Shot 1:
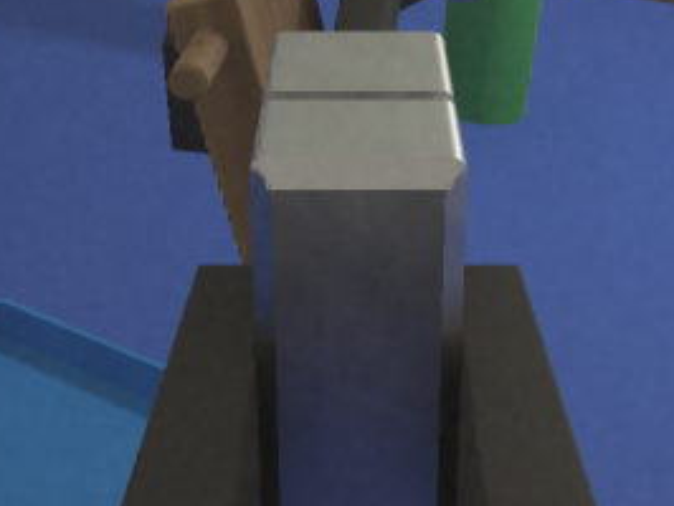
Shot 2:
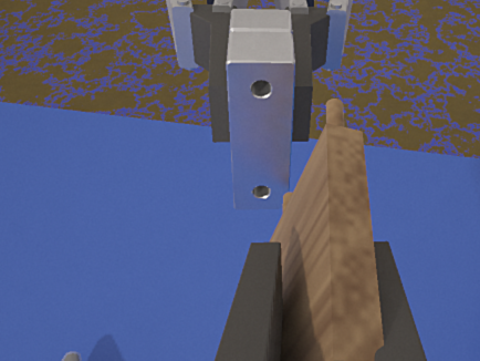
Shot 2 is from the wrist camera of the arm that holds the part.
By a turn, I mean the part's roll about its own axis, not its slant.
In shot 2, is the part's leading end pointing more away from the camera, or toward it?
away
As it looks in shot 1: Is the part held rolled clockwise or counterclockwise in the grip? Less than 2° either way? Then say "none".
counterclockwise
